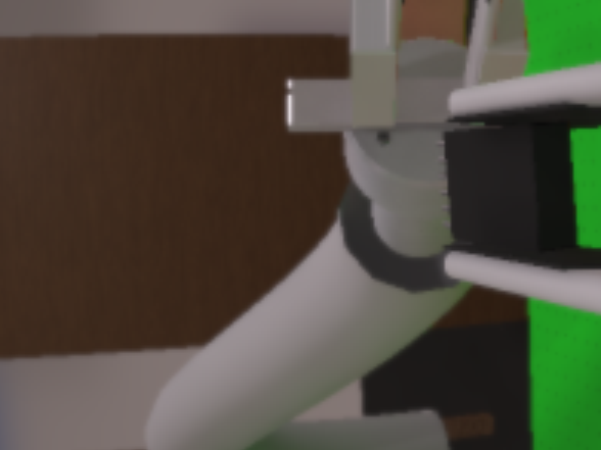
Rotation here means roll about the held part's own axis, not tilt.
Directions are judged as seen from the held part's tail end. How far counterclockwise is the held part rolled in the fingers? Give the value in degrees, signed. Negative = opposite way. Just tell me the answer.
7
